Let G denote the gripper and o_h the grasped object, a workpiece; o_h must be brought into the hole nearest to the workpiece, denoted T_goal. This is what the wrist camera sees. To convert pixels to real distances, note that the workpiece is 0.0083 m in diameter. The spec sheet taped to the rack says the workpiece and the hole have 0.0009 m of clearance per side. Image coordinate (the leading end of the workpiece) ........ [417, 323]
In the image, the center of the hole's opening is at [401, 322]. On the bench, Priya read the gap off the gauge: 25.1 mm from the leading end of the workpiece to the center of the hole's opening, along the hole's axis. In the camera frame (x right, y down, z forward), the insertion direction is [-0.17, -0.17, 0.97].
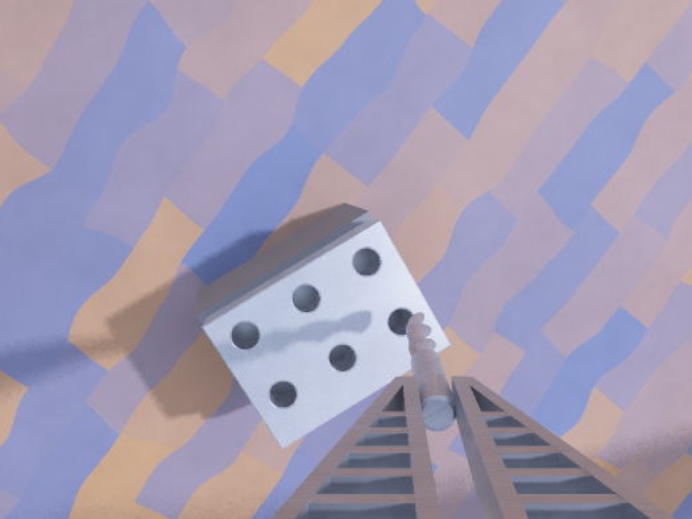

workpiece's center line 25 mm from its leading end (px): [420, 338]
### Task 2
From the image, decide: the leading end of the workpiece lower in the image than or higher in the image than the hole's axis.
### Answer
higher
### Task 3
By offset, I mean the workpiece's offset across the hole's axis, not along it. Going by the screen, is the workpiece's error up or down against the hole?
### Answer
The error is up on the screen.
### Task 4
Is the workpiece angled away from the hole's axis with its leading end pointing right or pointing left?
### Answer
right
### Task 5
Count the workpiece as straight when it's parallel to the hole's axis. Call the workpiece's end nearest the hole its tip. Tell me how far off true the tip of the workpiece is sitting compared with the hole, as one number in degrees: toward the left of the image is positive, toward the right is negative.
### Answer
-9.7°
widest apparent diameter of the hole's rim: 27 px
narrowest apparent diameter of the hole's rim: 26 px
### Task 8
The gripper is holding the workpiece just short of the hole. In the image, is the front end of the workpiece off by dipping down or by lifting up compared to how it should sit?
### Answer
up
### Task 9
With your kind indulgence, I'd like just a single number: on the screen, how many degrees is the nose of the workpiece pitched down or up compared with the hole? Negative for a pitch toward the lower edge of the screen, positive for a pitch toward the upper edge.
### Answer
+4.7°
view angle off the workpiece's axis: 11.6°
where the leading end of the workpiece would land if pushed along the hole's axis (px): [402, 315]
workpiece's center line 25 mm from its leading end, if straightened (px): [434, 332]
